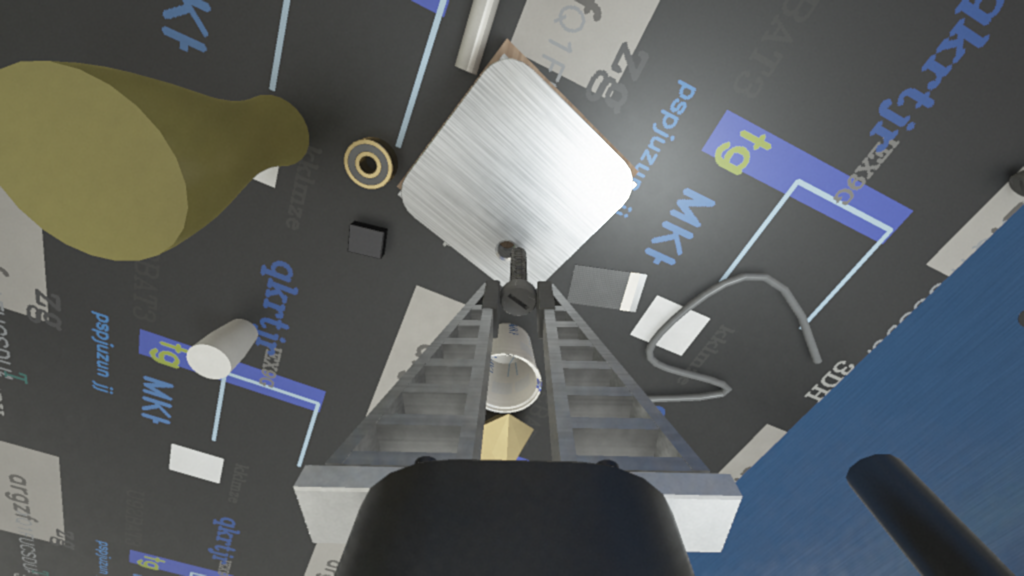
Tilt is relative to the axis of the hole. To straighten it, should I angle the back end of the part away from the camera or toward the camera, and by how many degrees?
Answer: Toward the camera, 6 degrees
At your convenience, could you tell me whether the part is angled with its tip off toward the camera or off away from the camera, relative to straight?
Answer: Toward
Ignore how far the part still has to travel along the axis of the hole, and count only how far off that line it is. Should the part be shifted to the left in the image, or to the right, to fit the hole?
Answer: It should be shifted to the left.
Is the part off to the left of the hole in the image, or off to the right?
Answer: It's off to the right.
